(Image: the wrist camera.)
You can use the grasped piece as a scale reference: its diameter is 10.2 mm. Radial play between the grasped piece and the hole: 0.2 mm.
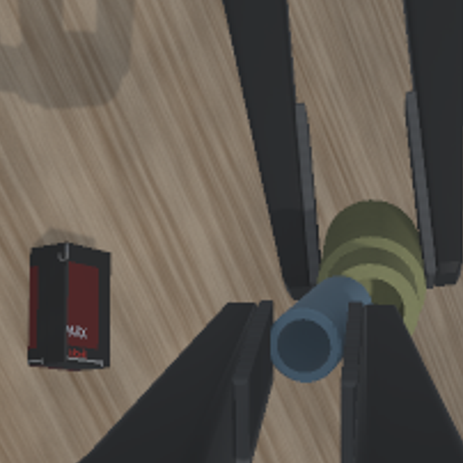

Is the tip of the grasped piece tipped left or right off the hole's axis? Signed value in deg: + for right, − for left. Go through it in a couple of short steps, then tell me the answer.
Tip at (340, 308)
20 mm back along its center line: (316, 332)
If it were straight, that would be at (336, 347)
The difference has a component of 20.3 px left
At about 7.09 px/mm, that's 20.3 / 7.09 = 2.9 mm
Its rear end leans asin(2.9 / 20) = 8° that way, so its tip points right
Final answer: 8
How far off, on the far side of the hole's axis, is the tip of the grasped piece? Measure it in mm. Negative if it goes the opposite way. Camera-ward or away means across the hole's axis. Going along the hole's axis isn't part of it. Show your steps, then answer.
Tip at (340, 308), hole at (370, 310)
Gap along the axis ≈ 1.7 mm
Pushed straight in, it lands at (340, 305)
Its miss has a component of 3.6 px toward the camera
Scale that way ≈ 6.11 px/mm
Offset = 3.6 / 6.11 = 0.6 mm
Final answer: -0.6
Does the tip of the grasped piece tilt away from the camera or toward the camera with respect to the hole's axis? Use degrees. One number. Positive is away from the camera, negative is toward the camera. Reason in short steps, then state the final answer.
Tip at (340, 308)
20 mm back along its center line: (316, 332)
If it were straight, that would be at (336, 347)
The difference has a component of 12.8 px toward the camera
At about 6.78 px/mm, that's 12.8 / 6.78 = 1.9 mm
Its rear end leans asin(1.9 / 20) = 5° that way, so its tip points away from the camera
Final answer: 5
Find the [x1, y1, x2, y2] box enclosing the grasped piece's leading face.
[308, 276, 372, 339]
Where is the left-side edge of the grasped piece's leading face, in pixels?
(308, 305)
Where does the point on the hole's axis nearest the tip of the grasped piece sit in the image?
(370, 313)
